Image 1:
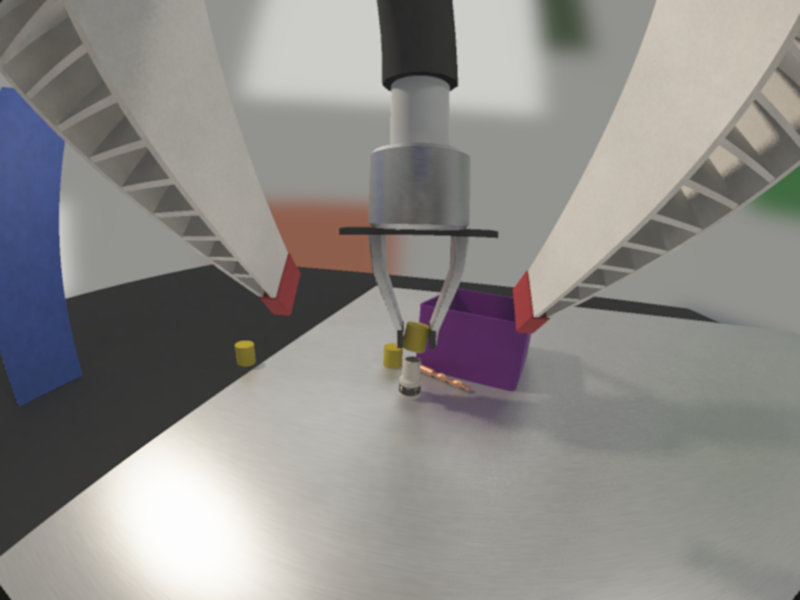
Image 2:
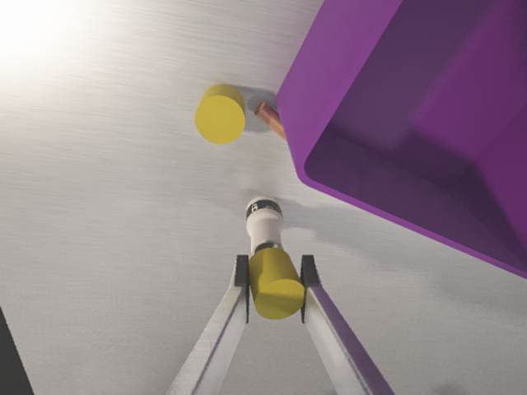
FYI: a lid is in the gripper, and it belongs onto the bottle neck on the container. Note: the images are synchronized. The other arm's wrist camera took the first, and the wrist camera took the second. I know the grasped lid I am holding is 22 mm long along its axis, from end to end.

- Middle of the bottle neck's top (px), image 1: (412, 359)
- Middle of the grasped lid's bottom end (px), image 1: (413, 348)
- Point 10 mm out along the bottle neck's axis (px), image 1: (413, 349)
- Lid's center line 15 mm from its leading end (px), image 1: (416, 333)
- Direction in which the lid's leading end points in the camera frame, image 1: [-0.22, 0.97, 0.13]
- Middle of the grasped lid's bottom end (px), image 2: (268, 266)
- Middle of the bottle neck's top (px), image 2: (267, 252)
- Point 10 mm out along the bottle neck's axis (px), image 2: (268, 266)
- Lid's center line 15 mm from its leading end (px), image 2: (276, 287)
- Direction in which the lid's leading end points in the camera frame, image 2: [-0.20, -0.43, 0.88]
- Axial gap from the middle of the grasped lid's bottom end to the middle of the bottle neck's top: 10.7 mm
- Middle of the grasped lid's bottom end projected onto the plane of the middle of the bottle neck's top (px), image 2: (267, 251)
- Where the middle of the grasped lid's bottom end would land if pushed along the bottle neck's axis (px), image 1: (412, 359)
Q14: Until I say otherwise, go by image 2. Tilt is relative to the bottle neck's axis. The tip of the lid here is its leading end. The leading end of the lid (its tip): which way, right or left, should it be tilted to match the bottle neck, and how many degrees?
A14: Right, 9.3°
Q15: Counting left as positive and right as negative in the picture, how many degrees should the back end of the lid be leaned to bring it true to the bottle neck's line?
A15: 9.3°
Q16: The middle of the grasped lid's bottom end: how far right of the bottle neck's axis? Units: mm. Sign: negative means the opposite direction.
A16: +0.1
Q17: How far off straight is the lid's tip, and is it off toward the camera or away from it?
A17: 4.6°, away from the camera
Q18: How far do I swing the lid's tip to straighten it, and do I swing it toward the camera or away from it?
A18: 4.6°, toward the camera
